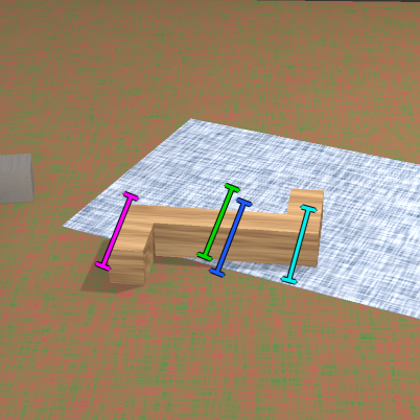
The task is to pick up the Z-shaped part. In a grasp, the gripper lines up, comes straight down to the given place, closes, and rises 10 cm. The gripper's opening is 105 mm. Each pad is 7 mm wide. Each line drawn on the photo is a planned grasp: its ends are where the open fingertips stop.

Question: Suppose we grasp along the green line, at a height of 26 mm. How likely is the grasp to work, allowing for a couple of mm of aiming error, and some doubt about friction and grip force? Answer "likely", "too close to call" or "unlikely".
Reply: likely
